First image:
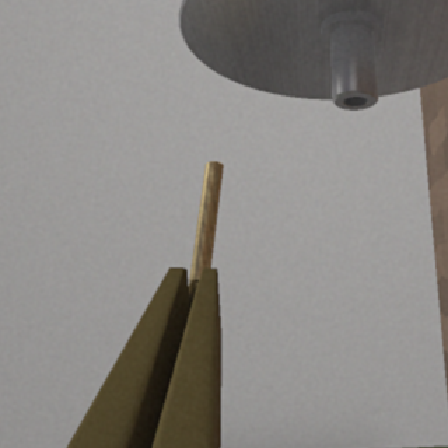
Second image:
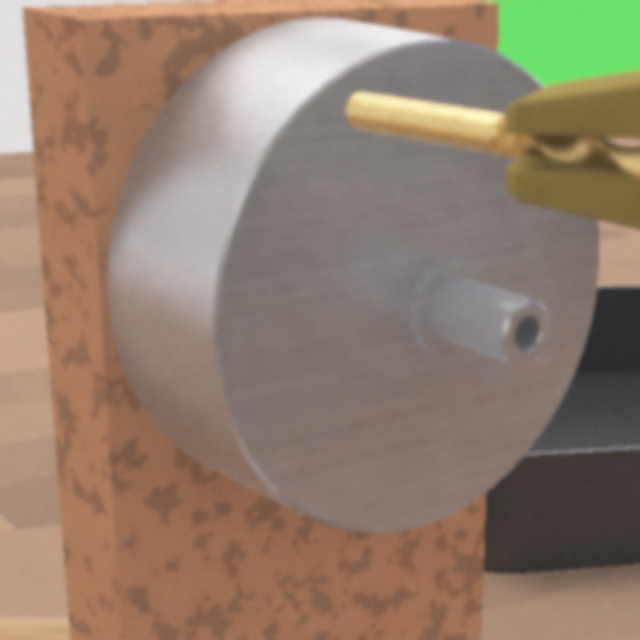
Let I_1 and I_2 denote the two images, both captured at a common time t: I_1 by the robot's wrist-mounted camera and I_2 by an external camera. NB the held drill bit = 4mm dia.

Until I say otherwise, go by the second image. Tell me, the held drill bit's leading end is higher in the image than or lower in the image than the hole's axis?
Higher

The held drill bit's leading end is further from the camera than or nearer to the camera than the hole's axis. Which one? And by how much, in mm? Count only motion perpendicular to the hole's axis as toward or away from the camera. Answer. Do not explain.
36.5 mm nearer

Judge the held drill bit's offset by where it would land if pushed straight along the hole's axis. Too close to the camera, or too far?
Too close.
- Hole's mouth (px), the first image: [355, 102]
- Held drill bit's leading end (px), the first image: [214, 163]
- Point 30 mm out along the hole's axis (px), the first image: [363, 281]
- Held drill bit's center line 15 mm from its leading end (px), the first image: [205, 236]
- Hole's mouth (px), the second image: [528, 333]
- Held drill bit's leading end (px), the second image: [358, 111]
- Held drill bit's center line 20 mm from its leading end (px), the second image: [483, 131]
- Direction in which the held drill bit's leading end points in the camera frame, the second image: [-0.72, -0.26, 0.64]
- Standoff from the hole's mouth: 1.3 mm
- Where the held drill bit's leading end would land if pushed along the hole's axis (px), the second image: [351, 109]
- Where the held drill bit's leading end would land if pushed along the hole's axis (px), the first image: [215, 157]

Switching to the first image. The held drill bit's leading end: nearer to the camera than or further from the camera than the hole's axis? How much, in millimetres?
30.6 mm further

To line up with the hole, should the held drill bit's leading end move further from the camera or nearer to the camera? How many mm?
30.6 mm nearer
